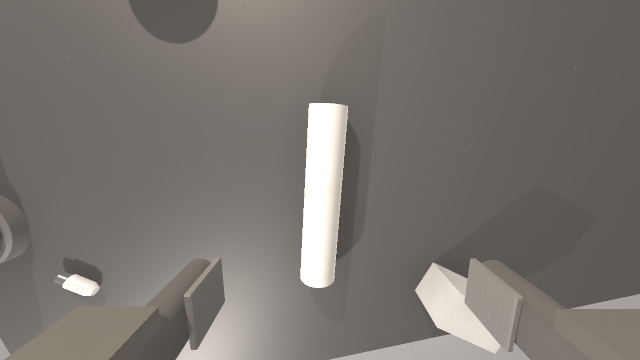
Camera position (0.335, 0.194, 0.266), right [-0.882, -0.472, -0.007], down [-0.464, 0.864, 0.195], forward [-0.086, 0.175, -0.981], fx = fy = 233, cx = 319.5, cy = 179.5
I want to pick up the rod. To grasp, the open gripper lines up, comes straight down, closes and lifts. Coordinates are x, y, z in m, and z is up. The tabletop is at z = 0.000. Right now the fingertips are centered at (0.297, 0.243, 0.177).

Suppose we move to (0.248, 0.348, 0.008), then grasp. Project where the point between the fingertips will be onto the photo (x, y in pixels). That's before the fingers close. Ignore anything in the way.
(325, 279)

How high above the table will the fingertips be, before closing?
0.008 m

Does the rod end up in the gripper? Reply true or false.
false

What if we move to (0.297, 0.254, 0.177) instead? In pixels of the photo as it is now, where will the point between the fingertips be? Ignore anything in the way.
(332, 299)

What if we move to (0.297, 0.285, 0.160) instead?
(303, 322)
